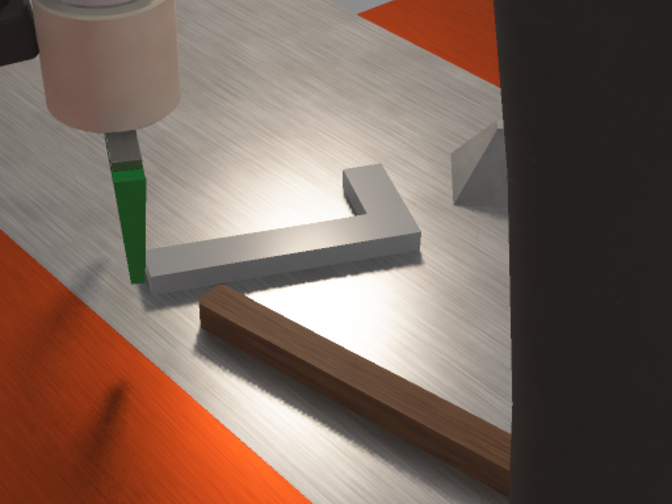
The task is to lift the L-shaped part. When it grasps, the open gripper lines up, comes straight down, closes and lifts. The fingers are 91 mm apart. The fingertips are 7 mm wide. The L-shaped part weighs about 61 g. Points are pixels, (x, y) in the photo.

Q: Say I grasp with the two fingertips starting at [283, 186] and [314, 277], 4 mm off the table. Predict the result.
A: It's held firmly, and lifts cleanly.
